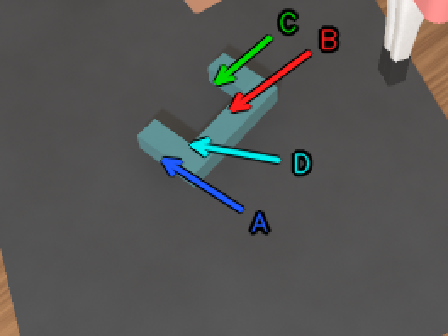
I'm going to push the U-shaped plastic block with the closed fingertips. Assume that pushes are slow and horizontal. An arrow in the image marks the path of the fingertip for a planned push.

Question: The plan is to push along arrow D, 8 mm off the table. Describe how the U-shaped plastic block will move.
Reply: It slides, and turns clockwise by about 25° (seen from above).
